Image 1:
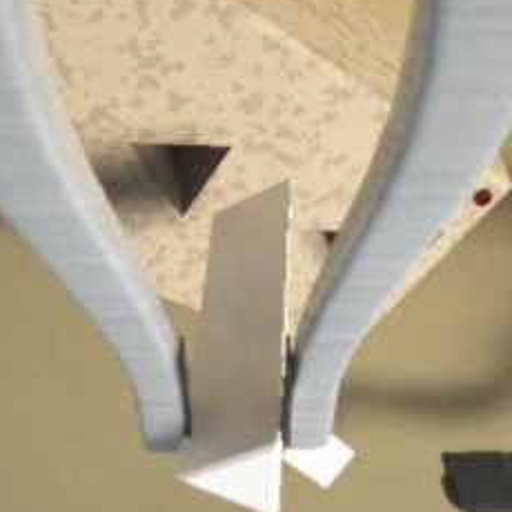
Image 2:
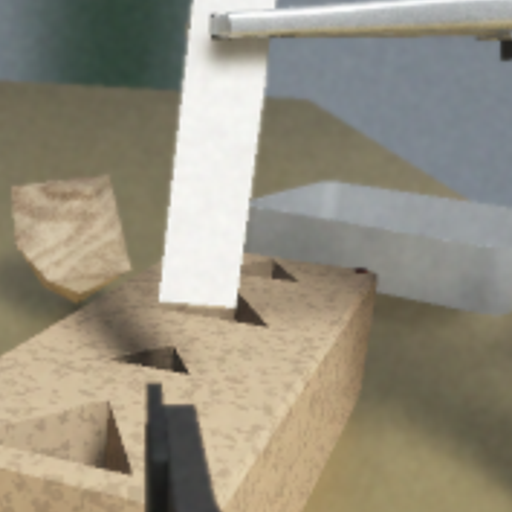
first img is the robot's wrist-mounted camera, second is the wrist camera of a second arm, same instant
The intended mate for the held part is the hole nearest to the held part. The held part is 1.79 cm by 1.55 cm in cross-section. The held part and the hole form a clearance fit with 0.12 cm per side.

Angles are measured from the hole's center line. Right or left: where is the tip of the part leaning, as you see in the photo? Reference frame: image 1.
right

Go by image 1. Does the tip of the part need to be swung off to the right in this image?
No.

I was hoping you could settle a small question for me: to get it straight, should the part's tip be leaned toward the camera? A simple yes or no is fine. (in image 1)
Yes

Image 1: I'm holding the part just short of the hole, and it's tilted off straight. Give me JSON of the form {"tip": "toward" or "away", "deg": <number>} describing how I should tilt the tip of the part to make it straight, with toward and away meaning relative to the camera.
{"tip": "toward", "deg": 5}

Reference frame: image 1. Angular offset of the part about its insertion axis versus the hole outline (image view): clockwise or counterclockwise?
counterclockwise
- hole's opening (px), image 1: (181, 170)
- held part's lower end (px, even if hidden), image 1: (264, 213)
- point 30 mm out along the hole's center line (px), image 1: (188, 261)
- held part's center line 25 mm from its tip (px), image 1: (259, 288)
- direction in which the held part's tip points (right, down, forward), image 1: [-0.01, -0.76, 0.65]
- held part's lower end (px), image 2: (190, 303)
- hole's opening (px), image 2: (156, 359)
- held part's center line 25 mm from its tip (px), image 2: (204, 193)
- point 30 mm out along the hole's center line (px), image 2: (165, 241)
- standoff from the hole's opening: 19 mm
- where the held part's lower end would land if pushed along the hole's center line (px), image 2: (184, 382)
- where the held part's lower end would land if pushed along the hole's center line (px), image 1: (255, 157)

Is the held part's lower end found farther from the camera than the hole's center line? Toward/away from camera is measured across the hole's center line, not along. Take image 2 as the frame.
no

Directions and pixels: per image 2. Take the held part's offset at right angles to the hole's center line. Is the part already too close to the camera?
Yes
